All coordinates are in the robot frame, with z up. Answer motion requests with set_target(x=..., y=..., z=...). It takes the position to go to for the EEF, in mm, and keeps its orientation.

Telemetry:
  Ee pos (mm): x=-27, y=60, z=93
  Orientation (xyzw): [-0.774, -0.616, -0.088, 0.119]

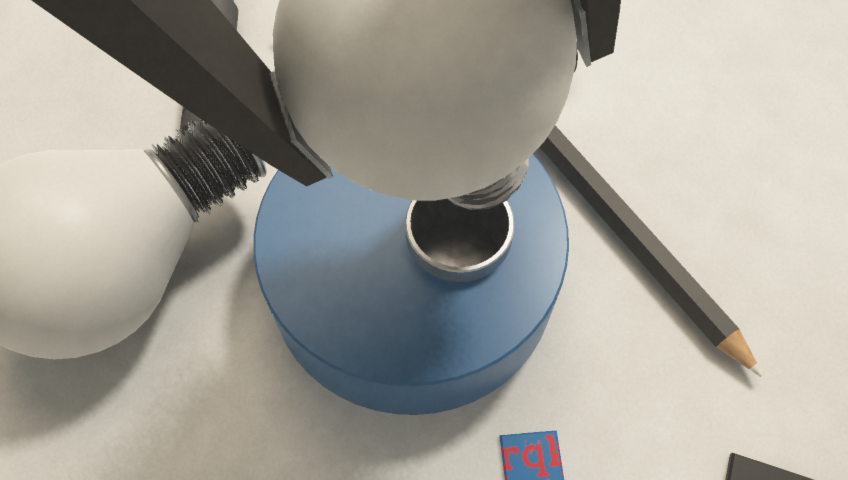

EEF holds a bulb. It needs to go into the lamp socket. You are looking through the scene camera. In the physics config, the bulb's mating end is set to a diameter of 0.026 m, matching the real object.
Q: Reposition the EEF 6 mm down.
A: set_target(x=-27, y=60, z=87)
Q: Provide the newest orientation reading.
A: [-0.774, -0.616, -0.088, 0.119]
